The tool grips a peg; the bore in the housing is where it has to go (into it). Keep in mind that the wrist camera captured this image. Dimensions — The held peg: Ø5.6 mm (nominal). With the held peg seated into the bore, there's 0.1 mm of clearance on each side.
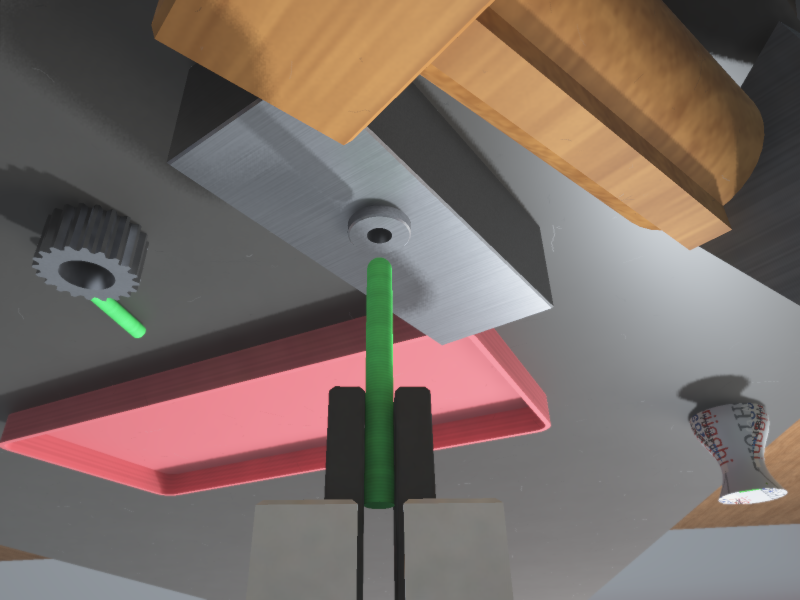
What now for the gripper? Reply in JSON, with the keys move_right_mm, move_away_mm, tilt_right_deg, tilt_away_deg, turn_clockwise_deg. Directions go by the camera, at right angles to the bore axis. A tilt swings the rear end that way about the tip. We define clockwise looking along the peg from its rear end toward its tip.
{"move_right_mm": 0.0, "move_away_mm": 0.0, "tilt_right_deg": 0, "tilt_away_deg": 0, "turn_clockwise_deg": 0}
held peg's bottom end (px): (379, 259)
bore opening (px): (379, 235)
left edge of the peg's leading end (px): (373, 259)
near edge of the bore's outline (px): (379, 227)
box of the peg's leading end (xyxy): [373, 256, 385, 263]
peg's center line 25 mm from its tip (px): (379, 359)
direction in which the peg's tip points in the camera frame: [-0.02, -0.85, 0.52]
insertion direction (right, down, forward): [-0.02, -0.85, 0.52]
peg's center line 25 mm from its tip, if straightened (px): (379, 359)
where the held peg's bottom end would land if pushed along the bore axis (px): (379, 235)
